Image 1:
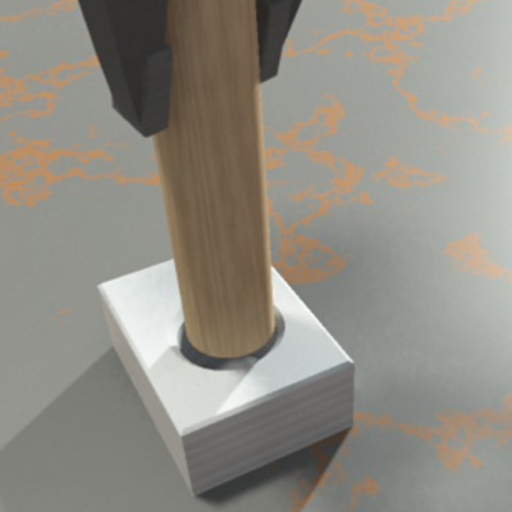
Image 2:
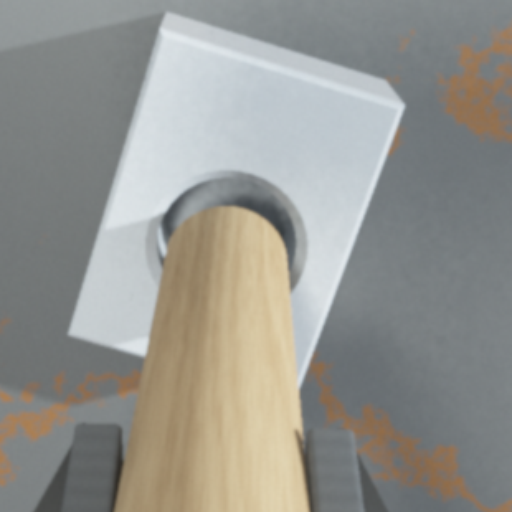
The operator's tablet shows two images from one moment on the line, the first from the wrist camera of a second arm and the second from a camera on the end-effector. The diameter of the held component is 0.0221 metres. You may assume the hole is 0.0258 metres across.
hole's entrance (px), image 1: (226, 328)
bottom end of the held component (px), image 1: (230, 325)
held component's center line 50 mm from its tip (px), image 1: (210, 151)
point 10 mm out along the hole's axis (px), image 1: (222, 298)
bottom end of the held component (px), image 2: (225, 263)
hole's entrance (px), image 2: (226, 248)
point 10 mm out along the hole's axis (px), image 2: (226, 268)
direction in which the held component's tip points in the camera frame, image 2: [0.04, -0.31, 0.95]
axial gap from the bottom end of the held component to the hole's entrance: 0.3 cm
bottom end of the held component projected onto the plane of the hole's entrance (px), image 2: (225, 258)
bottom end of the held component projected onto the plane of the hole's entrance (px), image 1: (231, 332)
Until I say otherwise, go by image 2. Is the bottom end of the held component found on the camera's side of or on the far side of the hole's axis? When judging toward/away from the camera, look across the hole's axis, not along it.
far side
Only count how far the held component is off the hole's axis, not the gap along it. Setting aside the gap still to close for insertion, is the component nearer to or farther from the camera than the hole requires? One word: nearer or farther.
farther
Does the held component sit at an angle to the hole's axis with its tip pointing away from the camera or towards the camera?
towards
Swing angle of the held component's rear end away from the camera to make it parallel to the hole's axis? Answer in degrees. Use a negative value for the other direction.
-2.0
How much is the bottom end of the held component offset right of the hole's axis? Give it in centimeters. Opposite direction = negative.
0.0
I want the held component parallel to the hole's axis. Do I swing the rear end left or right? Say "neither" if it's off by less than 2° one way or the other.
neither
